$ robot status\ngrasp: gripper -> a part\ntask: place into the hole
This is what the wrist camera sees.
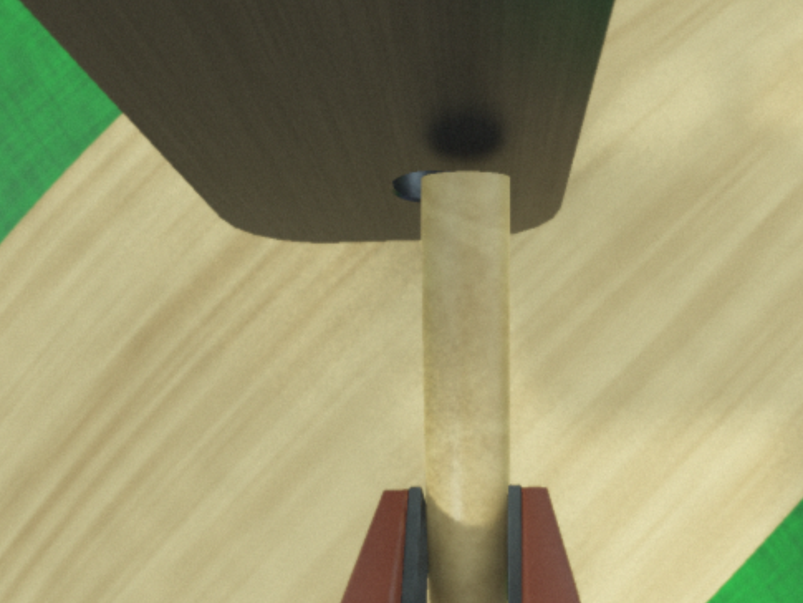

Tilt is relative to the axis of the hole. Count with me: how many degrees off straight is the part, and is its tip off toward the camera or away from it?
15 degrees, toward the camera.

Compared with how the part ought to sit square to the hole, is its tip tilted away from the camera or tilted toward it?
Toward it

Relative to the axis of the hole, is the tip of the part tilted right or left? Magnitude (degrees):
left, 1 deg

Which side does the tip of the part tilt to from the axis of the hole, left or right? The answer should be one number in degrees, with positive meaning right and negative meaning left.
-1

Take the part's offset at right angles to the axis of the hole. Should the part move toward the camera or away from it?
away

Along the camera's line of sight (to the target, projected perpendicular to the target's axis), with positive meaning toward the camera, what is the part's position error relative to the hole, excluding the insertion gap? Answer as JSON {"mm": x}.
{"mm": 9.9}

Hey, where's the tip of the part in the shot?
(465, 177)

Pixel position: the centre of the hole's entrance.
(433, 187)

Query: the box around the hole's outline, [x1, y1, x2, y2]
[392, 172, 474, 202]

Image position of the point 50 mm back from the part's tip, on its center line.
(469, 585)

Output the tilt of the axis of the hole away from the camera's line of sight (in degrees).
68 deg

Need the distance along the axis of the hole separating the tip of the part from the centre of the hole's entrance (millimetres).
2.7 mm

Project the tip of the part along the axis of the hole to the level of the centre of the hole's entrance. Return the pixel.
(465, 157)

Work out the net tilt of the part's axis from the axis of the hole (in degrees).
15 deg
